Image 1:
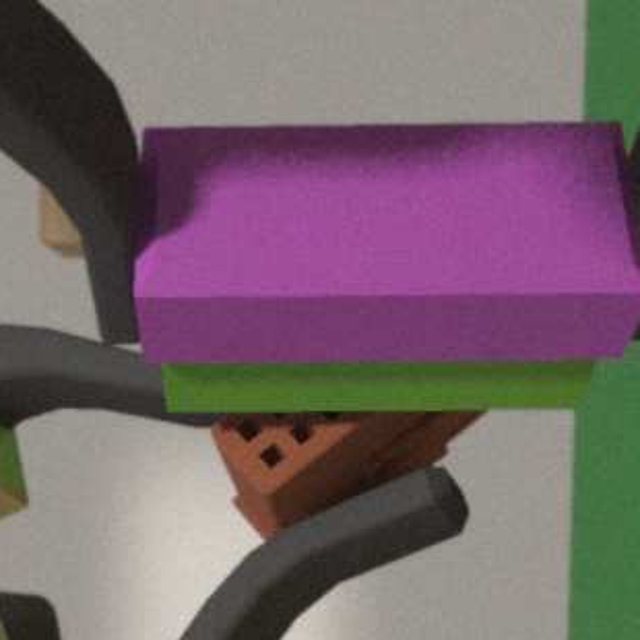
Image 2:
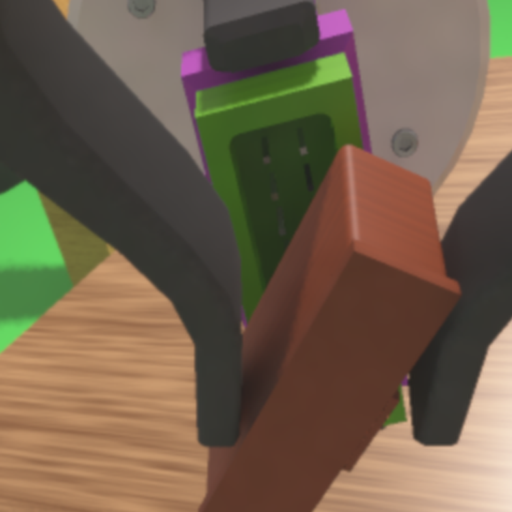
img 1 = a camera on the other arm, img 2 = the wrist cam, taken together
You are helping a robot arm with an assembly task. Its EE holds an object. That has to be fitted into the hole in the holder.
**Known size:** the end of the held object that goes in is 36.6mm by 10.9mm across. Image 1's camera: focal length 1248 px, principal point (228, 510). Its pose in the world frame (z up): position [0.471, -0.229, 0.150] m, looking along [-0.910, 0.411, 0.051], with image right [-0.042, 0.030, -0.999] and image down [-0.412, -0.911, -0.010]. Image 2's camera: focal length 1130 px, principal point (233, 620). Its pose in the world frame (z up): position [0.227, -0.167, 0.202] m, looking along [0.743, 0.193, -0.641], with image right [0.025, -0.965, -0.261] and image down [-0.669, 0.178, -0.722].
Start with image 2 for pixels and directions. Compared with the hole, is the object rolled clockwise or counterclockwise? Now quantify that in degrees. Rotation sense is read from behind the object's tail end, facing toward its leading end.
Clockwise, 37°
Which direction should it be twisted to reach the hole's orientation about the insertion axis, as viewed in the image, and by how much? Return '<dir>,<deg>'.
counterclockwise,37
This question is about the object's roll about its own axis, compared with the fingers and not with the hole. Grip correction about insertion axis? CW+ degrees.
-23°
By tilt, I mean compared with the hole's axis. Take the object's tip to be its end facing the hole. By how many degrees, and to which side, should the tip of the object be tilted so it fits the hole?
4° to the left
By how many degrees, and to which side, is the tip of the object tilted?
4° to the right
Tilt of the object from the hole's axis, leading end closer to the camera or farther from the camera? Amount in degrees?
Closer, 9°
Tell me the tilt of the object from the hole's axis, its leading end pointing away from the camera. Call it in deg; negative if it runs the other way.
-9
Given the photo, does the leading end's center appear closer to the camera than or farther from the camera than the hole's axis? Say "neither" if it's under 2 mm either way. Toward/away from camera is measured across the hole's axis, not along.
neither
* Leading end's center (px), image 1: (364, 362)
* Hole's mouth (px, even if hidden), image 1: (367, 342)
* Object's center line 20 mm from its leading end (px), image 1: (377, 439)
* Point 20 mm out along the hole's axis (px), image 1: (354, 436)
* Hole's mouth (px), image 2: (311, 283)
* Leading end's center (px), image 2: (312, 297)
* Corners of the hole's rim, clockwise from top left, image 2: (226, 136), (331, 110), (383, 407), (294, 426)
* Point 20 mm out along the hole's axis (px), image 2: (323, 362)
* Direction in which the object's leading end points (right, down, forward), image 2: [0.02, -0.77, 0.64]
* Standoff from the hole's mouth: 4.0 mm
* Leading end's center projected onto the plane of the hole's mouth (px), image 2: (309, 283)
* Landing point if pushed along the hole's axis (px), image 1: (367, 341)
